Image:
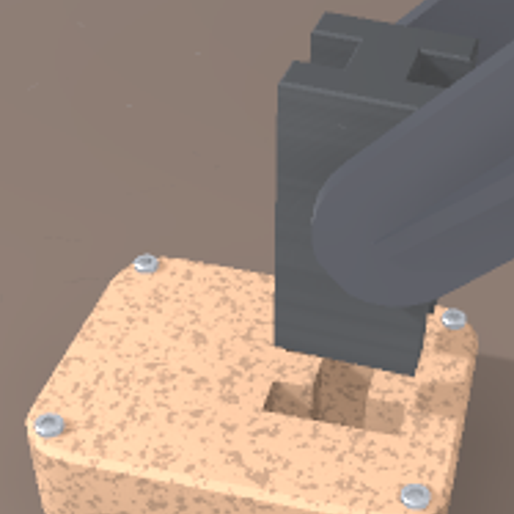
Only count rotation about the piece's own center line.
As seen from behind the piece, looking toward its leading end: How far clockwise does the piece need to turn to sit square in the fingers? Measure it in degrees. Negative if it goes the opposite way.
-14

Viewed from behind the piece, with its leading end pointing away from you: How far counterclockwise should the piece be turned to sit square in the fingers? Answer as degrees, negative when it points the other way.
14

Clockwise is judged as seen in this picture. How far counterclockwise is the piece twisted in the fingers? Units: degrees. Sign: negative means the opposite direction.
-14
